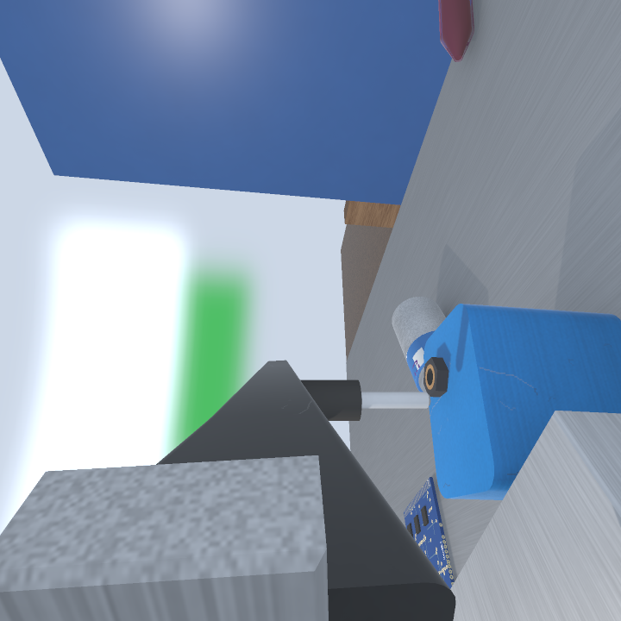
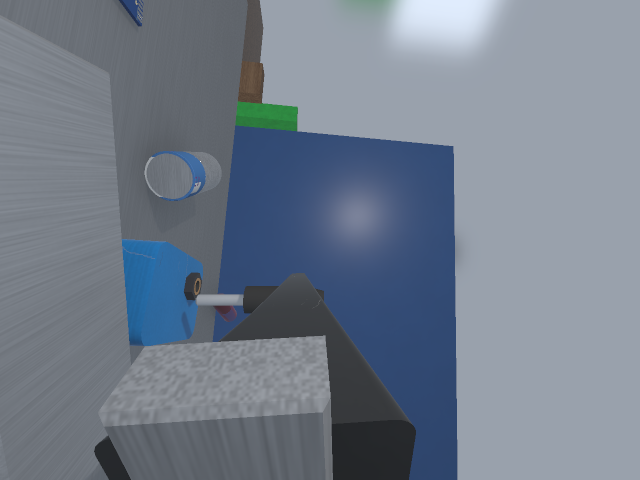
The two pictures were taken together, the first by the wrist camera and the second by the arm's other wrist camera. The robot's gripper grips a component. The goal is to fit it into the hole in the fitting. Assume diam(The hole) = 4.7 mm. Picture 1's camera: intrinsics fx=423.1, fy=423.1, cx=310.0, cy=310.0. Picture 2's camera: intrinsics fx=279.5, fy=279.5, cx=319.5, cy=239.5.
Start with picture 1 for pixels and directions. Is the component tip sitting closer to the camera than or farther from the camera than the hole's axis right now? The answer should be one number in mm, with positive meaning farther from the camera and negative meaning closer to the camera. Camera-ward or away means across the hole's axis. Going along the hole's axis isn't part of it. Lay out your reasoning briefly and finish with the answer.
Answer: Picture 1: tip at (428, 400), hole at (429, 376)
Picture 2: tip at (196, 300), hole at (197, 286)
Let g be the gap along the axis, d the offset away from picture 1's camera, and s the offset downward in picture 1
s ≈ 6.1 mm
In picture 1 it looks 0.2 mm out along the axis: 0.94 g + 0.35 d - 0.01 s = 0.2
In picture 2 it looks 5.0 mm across the axis (down is positive): -0.91 d - 0.41 s = 5.0
Solving: g = 3.3 mm, d = -8.2 mm
Final answer: -8.2
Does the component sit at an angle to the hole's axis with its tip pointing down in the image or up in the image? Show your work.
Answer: Tip at (428, 400)
20 mm back along its center line: (350, 400)
If it were straight, that would be at (351, 396)
The difference has a component of 4.2 px down in the image
At about 4.06 px/mm, that's 4.2 / 4.06 = 1.0 mm
Its tail end leans asin(1.0 / 20) = 3° that way, so its tip points up in the image
Final answer: up
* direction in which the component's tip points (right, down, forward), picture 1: [1.00, 0.01, 0.05]
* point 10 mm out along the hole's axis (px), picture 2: (222, 287)
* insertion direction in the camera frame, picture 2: [-0.99, -0.07, -0.07]
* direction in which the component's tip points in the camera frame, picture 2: [-1.00, 0.00, -0.06]
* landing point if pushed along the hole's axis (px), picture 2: (187, 299)
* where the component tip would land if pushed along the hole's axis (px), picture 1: (441, 400)
